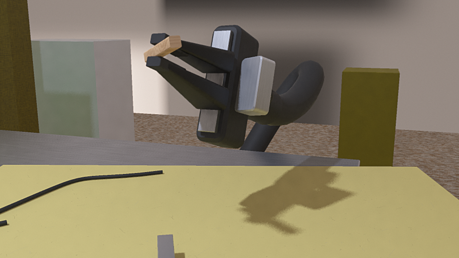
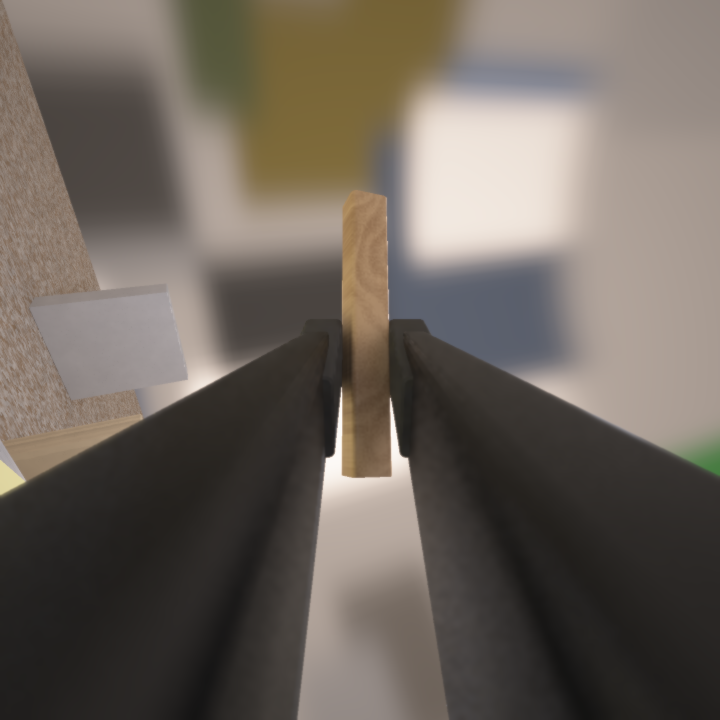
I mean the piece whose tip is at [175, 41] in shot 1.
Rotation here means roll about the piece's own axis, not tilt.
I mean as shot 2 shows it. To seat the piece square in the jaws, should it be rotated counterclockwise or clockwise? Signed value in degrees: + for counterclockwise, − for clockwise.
20

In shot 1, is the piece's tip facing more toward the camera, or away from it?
toward

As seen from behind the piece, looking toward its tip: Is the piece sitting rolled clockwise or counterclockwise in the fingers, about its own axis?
clockwise
